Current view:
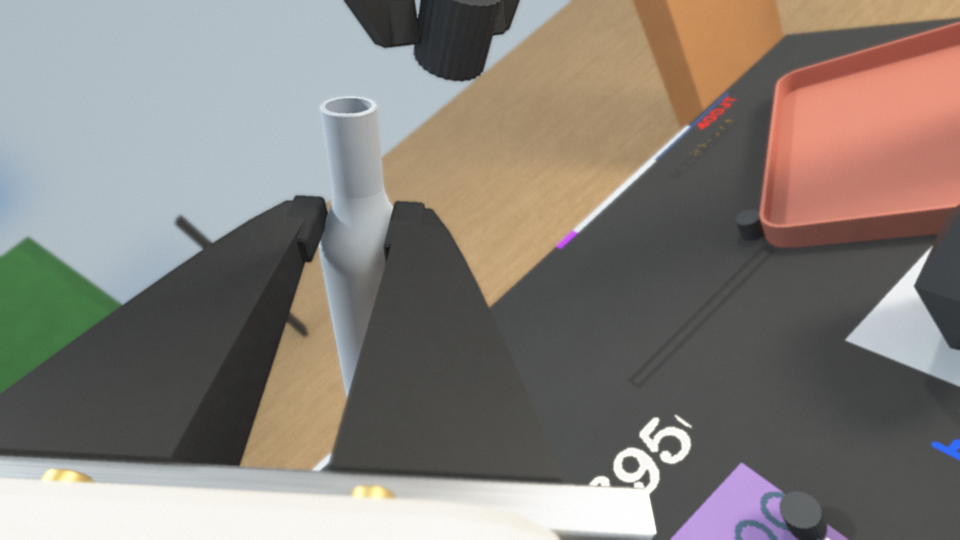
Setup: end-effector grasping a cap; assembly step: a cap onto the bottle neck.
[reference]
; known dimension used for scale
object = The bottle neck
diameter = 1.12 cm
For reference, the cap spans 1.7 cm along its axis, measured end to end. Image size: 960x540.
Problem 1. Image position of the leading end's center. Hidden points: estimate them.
(449, 58)
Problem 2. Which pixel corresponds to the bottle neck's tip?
(348, 105)
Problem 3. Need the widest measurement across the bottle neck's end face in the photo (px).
57 px
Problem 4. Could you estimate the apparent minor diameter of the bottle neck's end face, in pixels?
19 px
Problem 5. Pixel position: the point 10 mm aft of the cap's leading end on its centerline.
(457, 17)
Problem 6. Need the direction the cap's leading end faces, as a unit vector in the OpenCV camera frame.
[-0.23, 0.56, 0.80]
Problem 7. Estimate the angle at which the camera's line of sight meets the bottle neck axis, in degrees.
71°
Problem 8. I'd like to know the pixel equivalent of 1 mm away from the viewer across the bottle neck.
1.8
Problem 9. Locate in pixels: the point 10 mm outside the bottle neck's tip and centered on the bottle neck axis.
(342, 52)
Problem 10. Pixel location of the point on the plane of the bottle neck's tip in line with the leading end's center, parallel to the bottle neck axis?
(449, 76)
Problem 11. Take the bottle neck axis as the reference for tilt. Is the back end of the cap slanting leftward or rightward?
It slants rightward.
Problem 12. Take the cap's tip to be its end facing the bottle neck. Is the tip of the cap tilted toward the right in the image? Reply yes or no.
no
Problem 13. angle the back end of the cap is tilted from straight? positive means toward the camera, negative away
+19°
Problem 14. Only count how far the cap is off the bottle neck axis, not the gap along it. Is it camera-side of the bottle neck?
No.
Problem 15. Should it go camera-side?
Yes.
